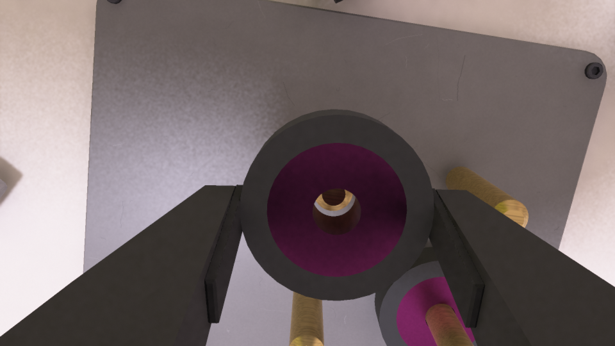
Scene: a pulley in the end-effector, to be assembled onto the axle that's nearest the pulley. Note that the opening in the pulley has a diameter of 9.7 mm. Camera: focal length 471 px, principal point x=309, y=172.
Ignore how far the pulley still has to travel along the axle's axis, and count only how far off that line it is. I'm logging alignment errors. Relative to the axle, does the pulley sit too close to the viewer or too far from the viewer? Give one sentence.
It sits too close to the viewer.
